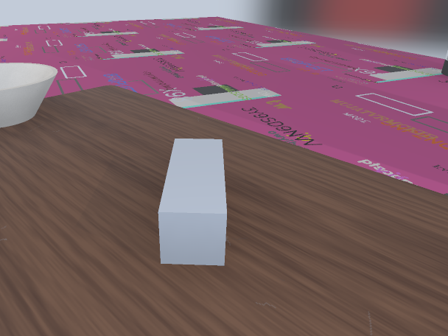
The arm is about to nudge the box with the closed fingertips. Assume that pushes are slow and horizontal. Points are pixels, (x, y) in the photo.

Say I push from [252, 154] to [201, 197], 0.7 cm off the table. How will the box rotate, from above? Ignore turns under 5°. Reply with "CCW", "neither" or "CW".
CCW
